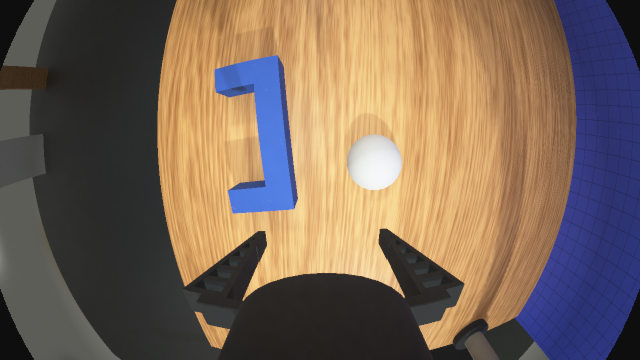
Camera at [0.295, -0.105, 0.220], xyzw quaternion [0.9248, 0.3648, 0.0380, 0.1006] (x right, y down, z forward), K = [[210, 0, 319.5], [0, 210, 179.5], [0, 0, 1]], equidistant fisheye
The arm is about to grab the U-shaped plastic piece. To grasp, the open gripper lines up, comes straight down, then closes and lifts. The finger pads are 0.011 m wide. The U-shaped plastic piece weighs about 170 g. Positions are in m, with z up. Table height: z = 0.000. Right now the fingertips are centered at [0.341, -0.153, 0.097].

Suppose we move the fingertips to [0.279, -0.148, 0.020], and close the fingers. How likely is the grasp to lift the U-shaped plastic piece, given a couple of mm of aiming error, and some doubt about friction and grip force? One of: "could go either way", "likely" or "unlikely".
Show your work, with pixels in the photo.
Open fingertips: [241, 158] and [317, 155]
Their height above the table: 0.020 m
Way in: clear.
The fingers overlap it by 0.014 m from their tips.
Width at the pads: 0.024 m
Once gripped, the pads press on it about 5° from head-on.
Weight: about 170 g
Center of mass: [264, 134], 0.025 m horizontally from the middle of where it's gripped
The pads can hold that.
Answer: likely

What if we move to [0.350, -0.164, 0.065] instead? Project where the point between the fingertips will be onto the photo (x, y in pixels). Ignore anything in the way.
[319, 235]

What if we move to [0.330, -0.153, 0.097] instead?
[310, 228]

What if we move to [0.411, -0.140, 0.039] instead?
[381, 243]

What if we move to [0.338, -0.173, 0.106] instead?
[298, 261]

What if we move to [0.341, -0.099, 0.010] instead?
[358, 162]

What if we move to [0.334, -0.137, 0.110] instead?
[333, 224]

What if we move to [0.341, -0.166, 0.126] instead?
[306, 277]

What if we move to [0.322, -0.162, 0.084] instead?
[293, 222]
